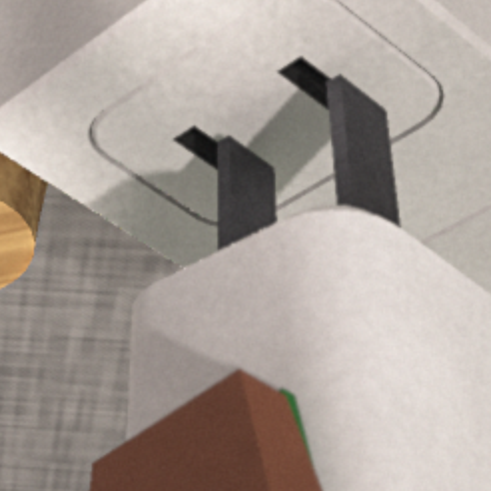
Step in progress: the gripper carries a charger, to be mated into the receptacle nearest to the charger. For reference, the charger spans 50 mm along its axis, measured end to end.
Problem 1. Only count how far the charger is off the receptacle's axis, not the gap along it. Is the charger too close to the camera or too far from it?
Too close

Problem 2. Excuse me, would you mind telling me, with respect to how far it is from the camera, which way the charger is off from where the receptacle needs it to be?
Too near the camera

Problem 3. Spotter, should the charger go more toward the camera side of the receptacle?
No

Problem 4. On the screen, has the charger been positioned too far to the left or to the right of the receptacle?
It has been positioned too far to the right.

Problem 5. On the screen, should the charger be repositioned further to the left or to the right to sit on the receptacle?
It should be repositioned further to the left.

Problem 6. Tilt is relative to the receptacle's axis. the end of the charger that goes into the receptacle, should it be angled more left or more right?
left

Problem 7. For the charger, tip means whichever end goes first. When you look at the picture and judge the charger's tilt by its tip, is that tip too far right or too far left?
The tip is too far right.

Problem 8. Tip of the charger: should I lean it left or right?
Left.
